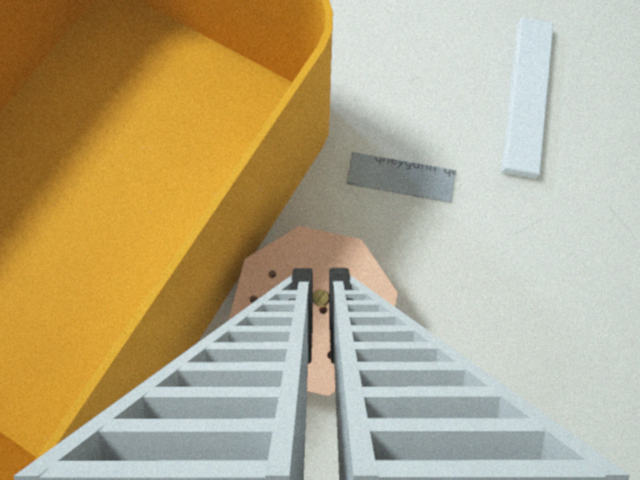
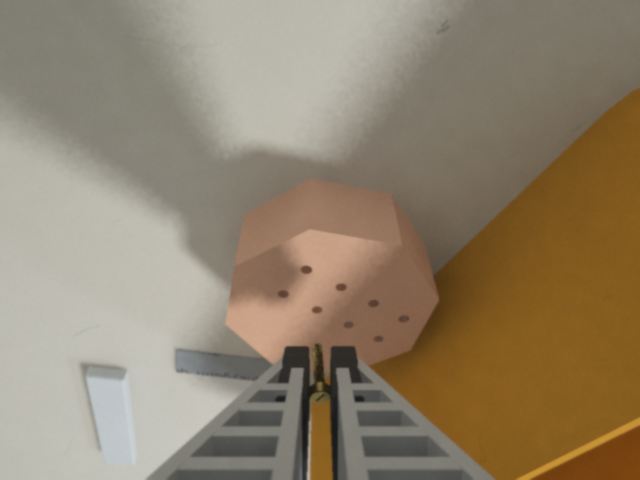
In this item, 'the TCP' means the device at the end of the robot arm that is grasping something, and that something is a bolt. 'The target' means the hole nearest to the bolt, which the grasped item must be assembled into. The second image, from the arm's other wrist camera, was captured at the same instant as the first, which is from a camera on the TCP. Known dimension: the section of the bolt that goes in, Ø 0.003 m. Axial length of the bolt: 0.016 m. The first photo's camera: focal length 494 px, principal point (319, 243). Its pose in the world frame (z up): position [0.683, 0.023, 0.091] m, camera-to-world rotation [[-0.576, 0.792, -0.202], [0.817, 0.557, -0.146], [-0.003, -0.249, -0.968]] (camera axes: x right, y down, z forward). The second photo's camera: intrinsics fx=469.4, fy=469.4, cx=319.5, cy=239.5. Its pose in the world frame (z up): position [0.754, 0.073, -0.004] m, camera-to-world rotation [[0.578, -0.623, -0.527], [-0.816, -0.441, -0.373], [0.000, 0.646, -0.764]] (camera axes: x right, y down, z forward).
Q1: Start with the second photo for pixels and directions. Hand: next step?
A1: Tilt the bolt's back end 3° to the left, pivoting on its leading end. Move the bolt 0.6 mm toward the viewer. Then slide it straight in.
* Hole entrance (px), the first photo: (323, 309)
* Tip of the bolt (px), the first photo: (323, 303)
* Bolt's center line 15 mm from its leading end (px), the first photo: (320, 298)
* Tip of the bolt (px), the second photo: (317, 346)
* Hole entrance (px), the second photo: (317, 310)
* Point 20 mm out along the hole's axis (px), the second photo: (316, 365)
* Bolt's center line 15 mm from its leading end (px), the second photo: (320, 392)
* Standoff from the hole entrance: 13.1 mm
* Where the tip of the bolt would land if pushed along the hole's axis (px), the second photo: (317, 311)
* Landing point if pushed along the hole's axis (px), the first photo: (323, 308)
